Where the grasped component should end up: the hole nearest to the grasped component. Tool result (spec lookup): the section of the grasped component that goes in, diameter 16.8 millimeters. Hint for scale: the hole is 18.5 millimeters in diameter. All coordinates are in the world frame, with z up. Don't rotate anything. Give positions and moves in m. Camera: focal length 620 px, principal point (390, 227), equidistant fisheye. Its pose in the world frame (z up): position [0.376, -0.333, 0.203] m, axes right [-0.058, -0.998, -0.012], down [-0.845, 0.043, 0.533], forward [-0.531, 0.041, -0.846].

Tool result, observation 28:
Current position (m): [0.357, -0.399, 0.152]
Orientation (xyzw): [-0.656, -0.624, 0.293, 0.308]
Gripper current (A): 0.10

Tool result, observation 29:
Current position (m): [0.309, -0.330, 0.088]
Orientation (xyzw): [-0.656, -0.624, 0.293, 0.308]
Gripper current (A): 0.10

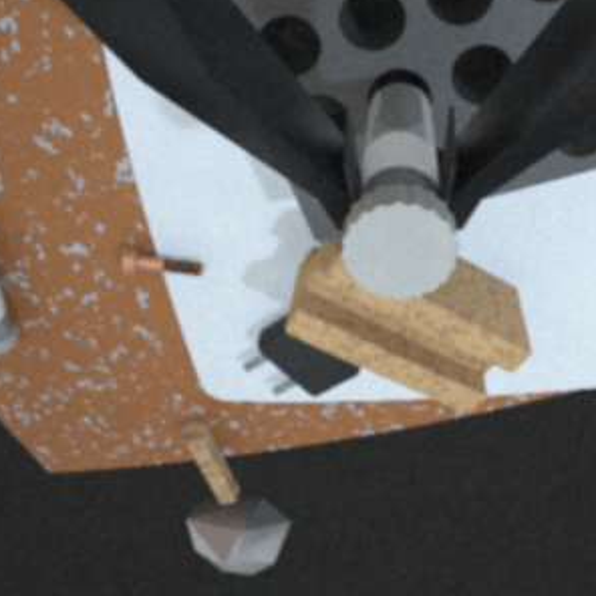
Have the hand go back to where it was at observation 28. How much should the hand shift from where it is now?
[0.048, -0.069, 0.064]
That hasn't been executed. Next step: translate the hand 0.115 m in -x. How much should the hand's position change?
[-0.115, 0.000, 0.000]
